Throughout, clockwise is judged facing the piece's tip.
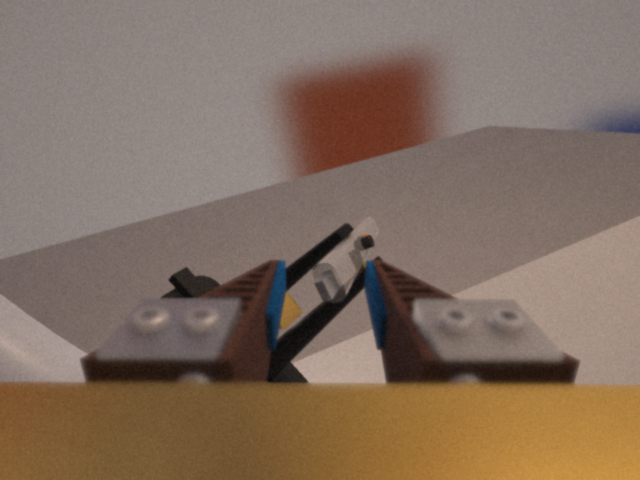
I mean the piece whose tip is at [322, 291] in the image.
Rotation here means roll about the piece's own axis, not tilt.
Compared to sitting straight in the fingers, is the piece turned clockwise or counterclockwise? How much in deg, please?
Clockwise, 19.8°
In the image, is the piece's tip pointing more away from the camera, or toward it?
Toward
